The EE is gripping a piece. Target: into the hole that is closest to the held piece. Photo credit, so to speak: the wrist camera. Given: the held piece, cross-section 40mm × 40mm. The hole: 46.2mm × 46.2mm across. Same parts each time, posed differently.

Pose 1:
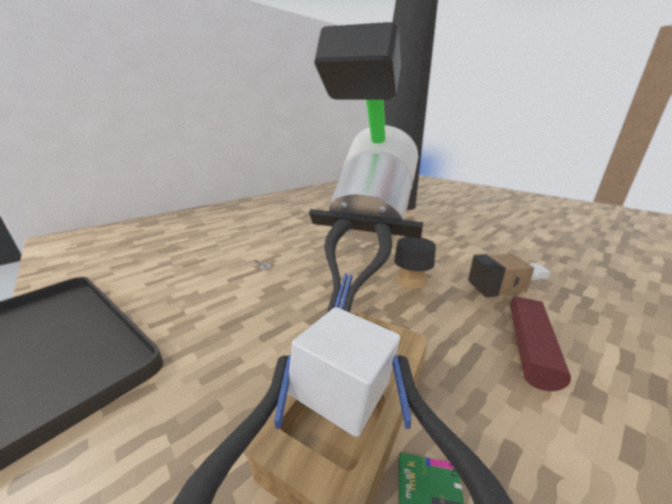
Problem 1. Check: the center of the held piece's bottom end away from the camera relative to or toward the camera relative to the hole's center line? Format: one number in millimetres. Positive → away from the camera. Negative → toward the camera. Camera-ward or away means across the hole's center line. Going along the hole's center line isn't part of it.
-2.5

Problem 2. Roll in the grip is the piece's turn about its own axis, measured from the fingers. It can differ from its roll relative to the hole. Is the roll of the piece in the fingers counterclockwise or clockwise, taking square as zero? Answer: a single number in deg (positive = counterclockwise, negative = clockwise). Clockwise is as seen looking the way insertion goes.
-29

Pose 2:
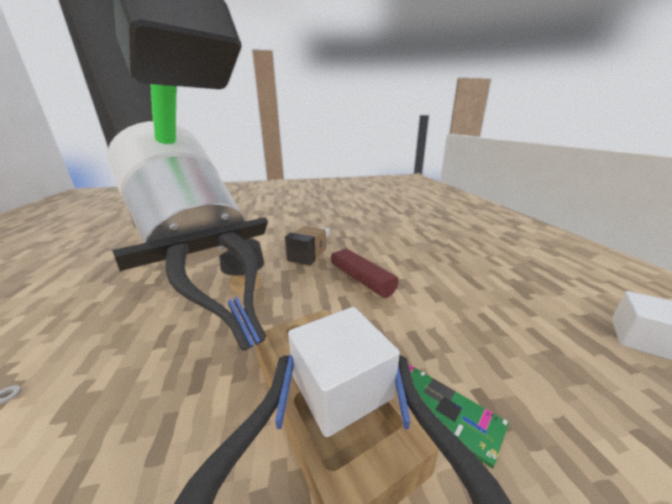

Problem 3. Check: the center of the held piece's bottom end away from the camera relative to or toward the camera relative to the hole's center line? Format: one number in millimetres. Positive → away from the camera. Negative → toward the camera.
1.0

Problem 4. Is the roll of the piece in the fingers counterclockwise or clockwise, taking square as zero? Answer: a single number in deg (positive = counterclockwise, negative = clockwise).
31
